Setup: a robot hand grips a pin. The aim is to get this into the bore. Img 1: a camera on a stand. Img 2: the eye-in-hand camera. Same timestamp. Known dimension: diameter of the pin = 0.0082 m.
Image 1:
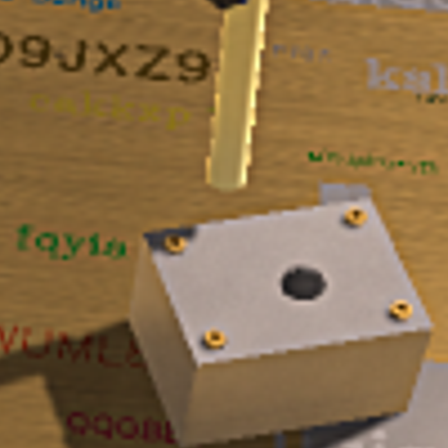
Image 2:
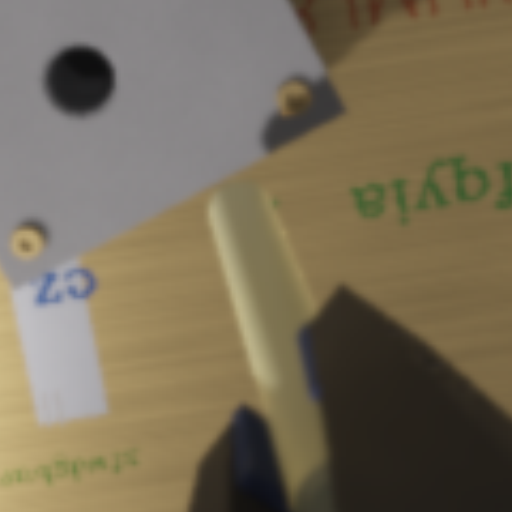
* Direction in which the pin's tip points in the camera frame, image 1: [0.06, 0.66, 0.74]
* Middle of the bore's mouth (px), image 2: (81, 79)
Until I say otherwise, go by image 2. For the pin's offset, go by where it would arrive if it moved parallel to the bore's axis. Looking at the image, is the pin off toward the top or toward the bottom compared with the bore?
It's off toward the bottom of the image.
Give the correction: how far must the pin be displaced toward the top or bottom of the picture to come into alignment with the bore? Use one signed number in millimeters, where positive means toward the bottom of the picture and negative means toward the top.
-15 mm
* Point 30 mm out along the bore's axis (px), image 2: (63, 130)
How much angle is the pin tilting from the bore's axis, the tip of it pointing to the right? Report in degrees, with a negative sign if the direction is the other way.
-4
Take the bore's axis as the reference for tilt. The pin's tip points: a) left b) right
a
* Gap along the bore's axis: 10 mm
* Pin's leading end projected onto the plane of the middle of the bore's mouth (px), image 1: (219, 214)
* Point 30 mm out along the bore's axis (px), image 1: (326, 184)
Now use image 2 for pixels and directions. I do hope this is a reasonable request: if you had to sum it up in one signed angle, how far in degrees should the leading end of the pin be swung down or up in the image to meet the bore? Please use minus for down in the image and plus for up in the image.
-3°
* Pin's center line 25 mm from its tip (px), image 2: (265, 281)
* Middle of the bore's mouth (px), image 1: (301, 283)
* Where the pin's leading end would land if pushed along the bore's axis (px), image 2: (236, 186)
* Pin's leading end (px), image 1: (226, 181)
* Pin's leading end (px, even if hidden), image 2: (239, 208)
